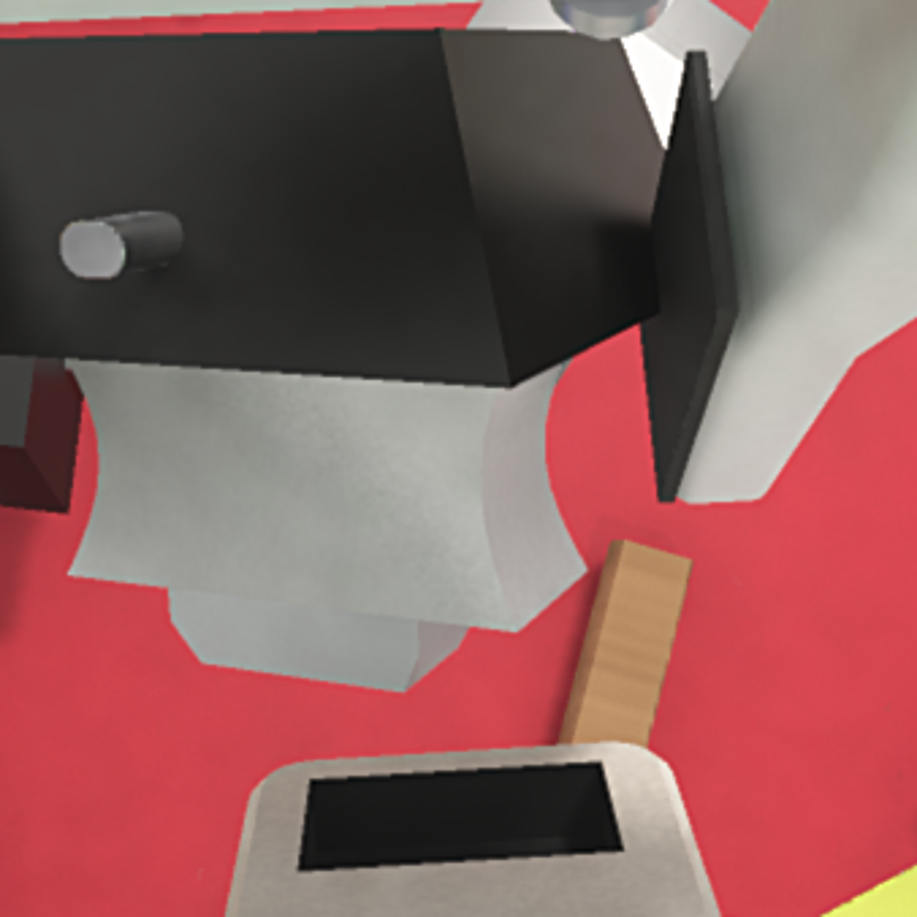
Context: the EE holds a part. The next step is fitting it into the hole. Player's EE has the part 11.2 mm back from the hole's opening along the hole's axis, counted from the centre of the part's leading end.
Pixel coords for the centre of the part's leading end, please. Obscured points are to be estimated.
(330, 655)
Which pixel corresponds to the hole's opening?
(458, 813)
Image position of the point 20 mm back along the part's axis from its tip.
(319, 412)
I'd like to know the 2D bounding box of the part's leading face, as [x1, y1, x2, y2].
[201, 622, 457, 692]
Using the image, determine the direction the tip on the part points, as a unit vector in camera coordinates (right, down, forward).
[0.02, 0.94, 0.35]
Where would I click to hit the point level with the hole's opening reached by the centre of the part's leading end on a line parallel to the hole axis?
(342, 778)
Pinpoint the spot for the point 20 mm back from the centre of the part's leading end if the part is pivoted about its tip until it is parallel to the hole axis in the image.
(308, 414)
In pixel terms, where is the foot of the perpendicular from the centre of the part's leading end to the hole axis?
(450, 684)
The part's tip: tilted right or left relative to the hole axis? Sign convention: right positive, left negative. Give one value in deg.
-2
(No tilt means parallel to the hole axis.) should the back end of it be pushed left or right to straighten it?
left
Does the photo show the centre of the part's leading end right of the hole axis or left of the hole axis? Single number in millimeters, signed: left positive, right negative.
+9.2
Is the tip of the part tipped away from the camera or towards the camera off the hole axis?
Towards
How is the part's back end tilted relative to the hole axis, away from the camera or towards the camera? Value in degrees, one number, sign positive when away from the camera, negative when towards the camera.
+2
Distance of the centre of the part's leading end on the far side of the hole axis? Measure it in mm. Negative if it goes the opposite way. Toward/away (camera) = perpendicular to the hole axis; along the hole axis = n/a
+7.9
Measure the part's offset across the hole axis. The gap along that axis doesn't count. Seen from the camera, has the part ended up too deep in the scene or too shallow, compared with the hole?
Too deep
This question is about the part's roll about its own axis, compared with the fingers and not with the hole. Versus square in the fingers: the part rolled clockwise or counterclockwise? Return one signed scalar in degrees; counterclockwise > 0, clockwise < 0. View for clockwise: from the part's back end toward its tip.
-26
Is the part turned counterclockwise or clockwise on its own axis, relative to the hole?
Clockwise
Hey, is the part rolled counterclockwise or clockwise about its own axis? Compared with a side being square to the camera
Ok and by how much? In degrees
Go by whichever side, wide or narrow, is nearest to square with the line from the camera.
28 degrees clockwise
